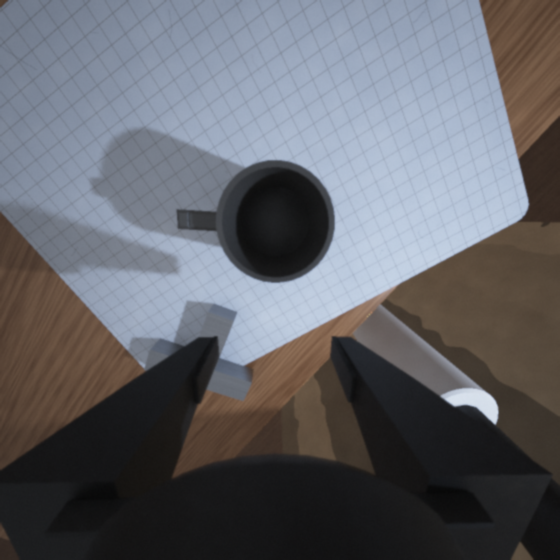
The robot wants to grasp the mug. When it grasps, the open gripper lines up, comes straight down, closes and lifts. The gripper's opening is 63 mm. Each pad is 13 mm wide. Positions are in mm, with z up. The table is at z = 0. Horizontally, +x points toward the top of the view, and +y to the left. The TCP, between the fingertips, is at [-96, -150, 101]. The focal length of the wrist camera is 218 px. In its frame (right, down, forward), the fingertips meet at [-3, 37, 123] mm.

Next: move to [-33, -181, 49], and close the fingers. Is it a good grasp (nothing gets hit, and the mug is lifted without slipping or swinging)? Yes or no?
Yes
